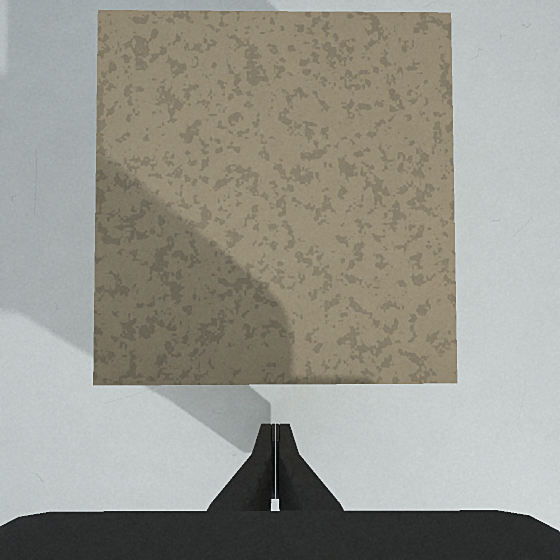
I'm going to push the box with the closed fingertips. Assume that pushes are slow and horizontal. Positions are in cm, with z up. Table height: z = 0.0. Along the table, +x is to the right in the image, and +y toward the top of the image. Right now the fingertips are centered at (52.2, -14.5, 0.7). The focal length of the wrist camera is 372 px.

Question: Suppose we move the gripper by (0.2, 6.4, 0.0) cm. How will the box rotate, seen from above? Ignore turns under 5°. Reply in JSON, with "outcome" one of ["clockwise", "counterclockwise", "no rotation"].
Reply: {"outcome": "no rotation"}

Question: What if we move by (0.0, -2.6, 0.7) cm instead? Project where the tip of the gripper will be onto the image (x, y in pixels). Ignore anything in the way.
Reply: (275, 530)

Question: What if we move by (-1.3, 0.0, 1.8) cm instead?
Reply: (236, 472)

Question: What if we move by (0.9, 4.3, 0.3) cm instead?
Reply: (299, 338)
